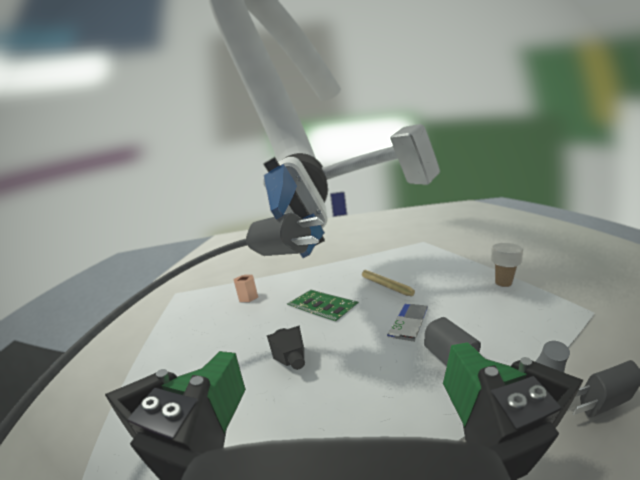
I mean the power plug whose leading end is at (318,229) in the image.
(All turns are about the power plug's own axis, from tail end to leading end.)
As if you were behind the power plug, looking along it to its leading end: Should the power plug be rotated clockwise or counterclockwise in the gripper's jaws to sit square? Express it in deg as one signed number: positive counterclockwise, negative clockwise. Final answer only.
23
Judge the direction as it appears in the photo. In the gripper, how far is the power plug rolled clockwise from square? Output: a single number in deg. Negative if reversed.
-23
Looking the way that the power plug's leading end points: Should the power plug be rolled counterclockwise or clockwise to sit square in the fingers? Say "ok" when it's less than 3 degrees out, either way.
Counterclockwise
